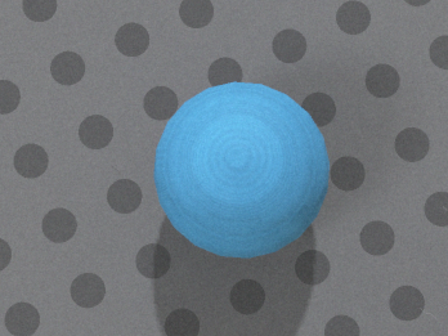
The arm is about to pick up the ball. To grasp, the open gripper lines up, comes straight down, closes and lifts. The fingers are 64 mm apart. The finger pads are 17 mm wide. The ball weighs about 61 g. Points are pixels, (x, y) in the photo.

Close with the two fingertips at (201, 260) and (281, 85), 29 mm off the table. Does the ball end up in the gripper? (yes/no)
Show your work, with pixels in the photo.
Way in: clear.
The fingers overlap it by 29 mm from their tips.
Width at the pads: 57 mm
Once gripped, the pads press on it head-on.
Weight: about 61 g
Center of mass: (241, 170), 1 mm horizontally from the middle of where it's gripped
The pads can hold that.
Answer: yes
